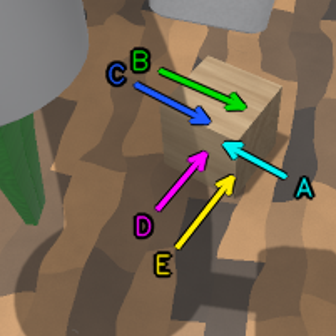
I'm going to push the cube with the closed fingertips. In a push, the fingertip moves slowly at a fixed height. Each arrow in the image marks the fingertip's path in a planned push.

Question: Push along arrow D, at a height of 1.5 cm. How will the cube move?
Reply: It slides along with almost no turn.
